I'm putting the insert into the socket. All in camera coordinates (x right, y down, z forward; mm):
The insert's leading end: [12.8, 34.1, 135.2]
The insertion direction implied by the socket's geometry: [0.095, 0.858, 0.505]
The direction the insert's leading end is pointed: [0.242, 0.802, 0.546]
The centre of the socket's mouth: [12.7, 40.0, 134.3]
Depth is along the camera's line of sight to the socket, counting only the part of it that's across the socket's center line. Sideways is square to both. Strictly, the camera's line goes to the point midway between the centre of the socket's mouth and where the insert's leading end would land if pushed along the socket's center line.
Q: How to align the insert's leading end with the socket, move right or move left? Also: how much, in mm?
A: left, 0.4 mm
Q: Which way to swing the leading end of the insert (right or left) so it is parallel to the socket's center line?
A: left
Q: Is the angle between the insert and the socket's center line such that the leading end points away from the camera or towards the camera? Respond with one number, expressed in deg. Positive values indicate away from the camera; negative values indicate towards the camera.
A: 3.9
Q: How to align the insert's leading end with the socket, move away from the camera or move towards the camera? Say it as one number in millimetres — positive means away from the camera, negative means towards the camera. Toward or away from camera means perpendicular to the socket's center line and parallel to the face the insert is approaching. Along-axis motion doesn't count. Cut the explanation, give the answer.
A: -3.8
